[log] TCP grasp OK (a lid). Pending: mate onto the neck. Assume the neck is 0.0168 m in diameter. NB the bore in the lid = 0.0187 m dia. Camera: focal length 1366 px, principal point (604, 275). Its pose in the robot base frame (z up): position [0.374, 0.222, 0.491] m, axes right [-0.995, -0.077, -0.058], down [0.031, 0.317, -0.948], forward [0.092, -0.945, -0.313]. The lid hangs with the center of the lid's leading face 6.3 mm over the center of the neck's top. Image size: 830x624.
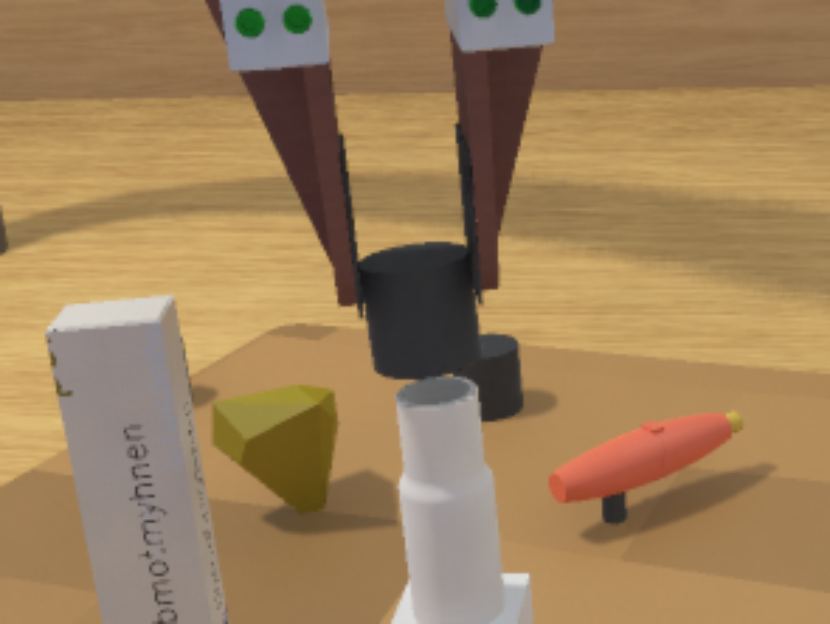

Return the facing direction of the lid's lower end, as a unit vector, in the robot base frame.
[-0.04, 0.03, -1.00]
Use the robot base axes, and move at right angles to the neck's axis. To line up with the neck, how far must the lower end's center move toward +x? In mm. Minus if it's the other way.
-1
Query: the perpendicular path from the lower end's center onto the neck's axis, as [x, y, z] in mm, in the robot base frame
[-1.3, 1.3, 0.0]
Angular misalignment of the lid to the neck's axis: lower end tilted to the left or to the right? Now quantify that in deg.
right, 2°
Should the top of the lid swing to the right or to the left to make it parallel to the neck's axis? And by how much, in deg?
right, 2°
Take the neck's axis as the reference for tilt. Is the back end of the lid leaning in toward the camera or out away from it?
away
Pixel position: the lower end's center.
(428, 360)
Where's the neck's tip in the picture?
(436, 391)
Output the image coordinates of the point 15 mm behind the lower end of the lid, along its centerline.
(418, 291)
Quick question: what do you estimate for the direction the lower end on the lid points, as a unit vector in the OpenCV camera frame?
[0.10, 0.96, 0.28]
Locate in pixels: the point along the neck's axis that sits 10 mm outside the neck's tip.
(431, 345)
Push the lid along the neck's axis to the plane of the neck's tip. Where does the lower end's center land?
(431, 388)
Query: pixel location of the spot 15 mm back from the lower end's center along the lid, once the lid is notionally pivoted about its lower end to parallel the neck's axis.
(421, 291)
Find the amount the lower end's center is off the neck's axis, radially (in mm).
2 mm
